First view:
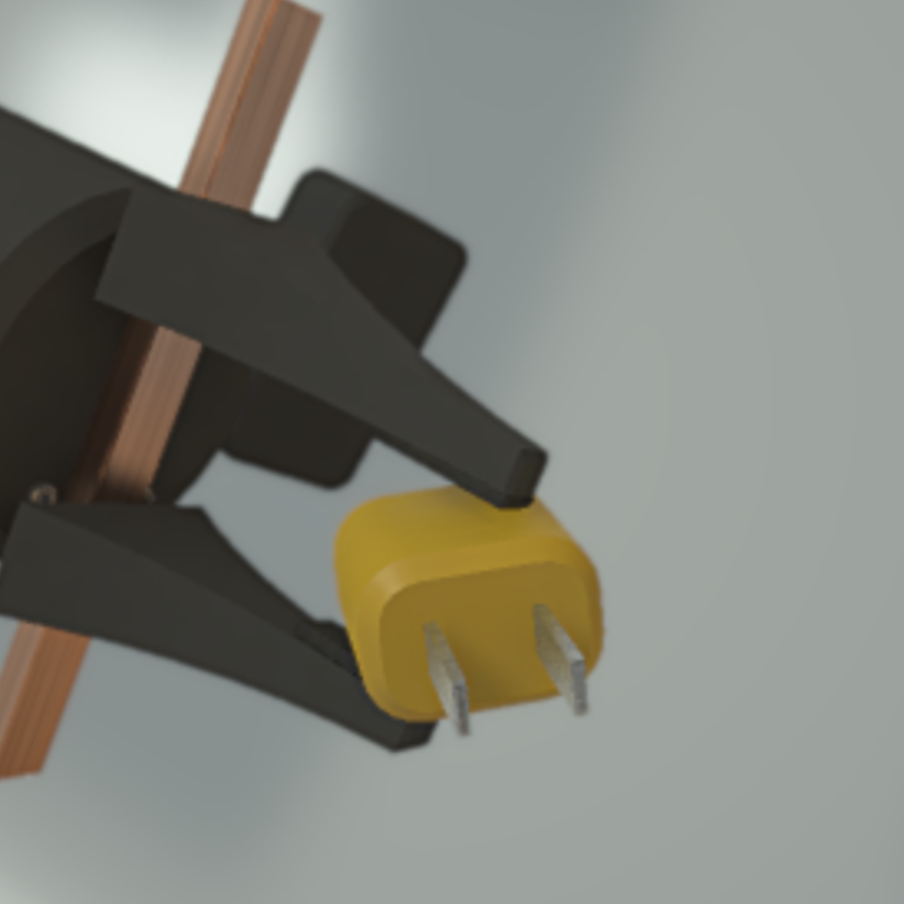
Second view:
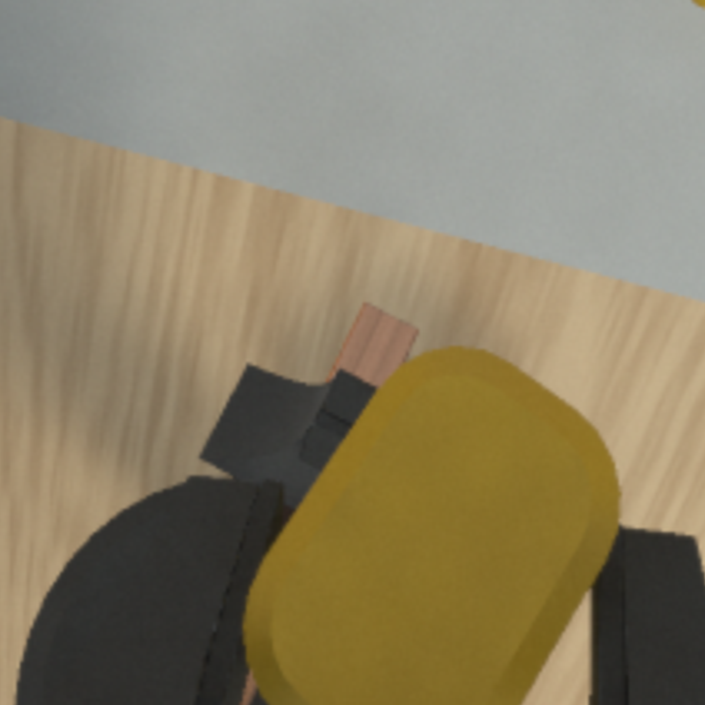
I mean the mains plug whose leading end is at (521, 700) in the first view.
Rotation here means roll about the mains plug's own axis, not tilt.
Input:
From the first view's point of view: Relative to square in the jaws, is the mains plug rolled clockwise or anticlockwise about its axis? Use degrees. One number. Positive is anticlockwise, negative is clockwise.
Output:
+28
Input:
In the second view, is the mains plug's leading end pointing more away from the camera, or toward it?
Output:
Away
